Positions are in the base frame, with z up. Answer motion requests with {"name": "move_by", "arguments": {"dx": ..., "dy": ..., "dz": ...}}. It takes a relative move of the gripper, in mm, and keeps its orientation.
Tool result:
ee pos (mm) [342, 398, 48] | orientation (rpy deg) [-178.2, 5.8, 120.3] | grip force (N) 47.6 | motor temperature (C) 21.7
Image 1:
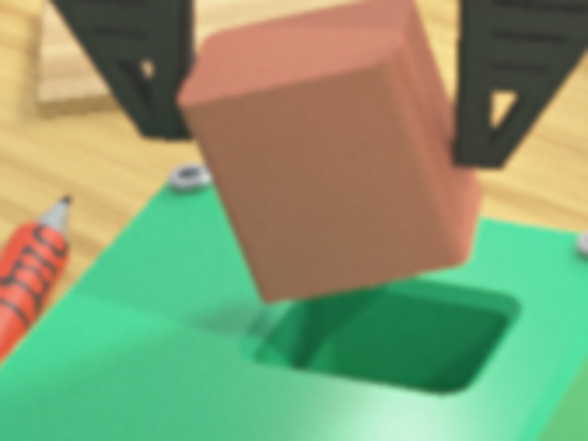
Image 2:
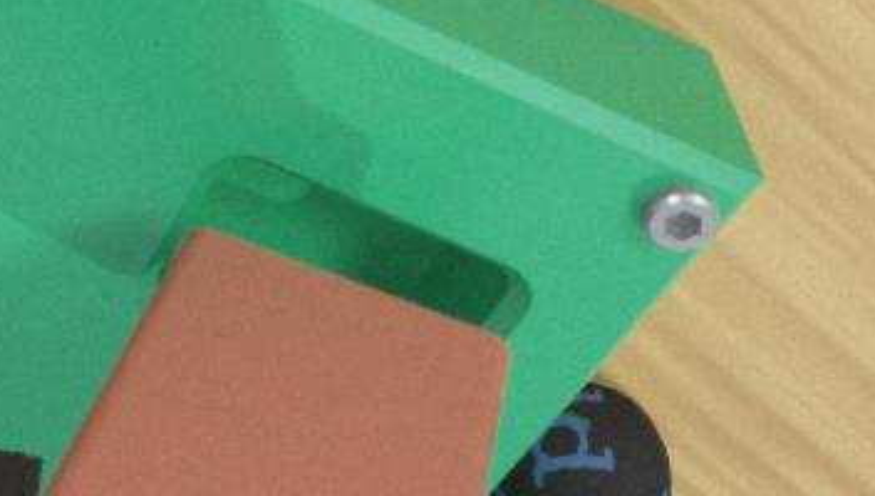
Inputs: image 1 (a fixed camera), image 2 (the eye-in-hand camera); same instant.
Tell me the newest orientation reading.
[-178.2, 5.8, 120.3]
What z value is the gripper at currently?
48
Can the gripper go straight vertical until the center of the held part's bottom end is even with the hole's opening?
{"name": "move_by", "arguments": {"dx": 0, "dy": 0, "dz": -11}}
